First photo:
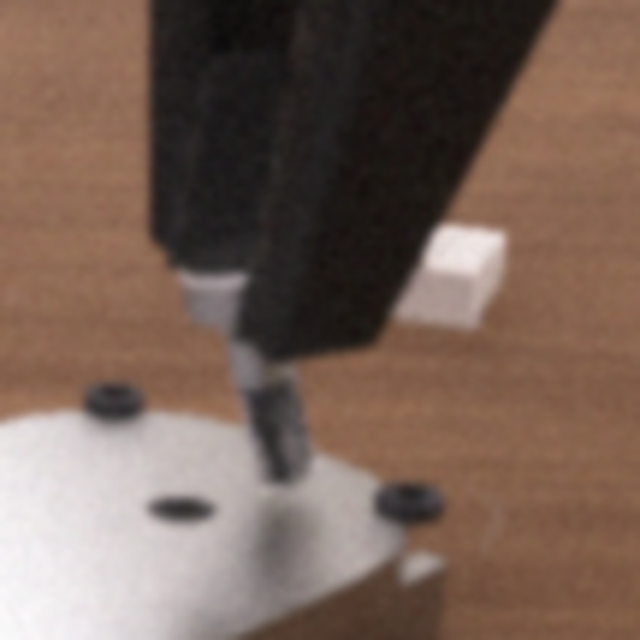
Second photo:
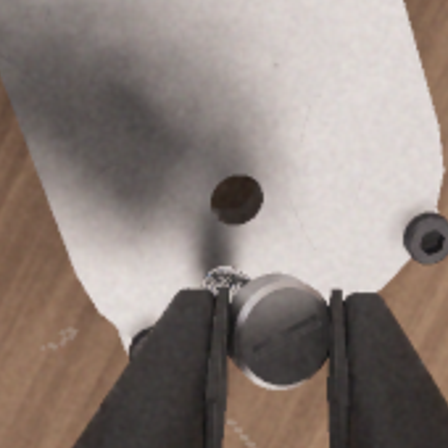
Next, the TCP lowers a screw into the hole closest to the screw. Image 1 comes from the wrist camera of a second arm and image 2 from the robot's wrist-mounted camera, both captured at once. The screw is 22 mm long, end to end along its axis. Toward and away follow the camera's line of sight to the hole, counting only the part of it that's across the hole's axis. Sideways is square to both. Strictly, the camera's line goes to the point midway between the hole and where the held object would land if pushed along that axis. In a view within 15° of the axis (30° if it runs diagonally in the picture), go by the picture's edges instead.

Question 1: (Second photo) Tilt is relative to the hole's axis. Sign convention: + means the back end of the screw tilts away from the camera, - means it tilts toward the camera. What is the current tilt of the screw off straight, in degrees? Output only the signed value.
-11

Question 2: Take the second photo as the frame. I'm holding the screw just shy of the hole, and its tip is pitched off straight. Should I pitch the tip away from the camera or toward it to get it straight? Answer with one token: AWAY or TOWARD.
TOWARD

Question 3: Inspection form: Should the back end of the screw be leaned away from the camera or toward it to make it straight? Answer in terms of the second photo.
The back end should be leaned 11° away from the camera.

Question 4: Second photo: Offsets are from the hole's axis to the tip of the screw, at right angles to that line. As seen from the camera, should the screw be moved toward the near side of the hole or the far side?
near

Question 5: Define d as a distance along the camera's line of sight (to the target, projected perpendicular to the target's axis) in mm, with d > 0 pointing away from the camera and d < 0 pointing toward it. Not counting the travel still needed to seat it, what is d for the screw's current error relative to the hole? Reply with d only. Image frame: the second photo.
8.7

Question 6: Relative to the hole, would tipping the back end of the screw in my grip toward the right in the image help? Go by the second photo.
No

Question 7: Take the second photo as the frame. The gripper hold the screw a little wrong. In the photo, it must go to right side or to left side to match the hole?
Right side
